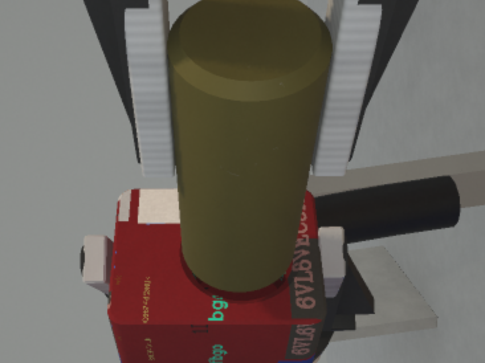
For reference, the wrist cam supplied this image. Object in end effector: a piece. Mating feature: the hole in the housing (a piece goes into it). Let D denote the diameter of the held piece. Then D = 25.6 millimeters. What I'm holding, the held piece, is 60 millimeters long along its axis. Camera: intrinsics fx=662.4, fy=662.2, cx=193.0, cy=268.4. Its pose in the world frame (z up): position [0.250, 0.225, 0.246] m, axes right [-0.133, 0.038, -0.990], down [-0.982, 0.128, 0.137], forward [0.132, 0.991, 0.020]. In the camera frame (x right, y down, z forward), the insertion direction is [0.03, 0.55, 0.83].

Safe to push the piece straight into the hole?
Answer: No. Shift the piece 0.7 mm right and 5.4 mm to the far side. Then push it straight in.
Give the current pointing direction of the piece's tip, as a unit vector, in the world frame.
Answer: [-0.41, 0.91, 0.06]
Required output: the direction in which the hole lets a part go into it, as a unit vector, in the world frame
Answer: [-0.43, 0.90, 0.07]
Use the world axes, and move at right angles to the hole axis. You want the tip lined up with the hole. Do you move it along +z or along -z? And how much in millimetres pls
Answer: 1.7 mm -z
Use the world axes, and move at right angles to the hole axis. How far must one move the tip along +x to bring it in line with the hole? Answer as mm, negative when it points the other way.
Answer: +4.6
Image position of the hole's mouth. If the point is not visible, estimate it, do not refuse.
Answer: (240, 251)
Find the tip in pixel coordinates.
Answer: (237, 248)
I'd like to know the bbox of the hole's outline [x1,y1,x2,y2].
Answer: [188, 209, 293, 296]
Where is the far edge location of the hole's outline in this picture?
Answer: (242, 209)
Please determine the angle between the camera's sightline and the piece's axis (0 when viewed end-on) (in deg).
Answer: 34
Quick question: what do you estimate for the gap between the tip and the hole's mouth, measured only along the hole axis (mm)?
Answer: 8.9
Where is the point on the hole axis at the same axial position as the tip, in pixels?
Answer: (241, 229)
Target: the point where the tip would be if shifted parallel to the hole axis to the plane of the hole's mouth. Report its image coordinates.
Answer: (236, 269)
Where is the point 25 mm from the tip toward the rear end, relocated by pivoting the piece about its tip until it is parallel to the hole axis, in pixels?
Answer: (241, 175)
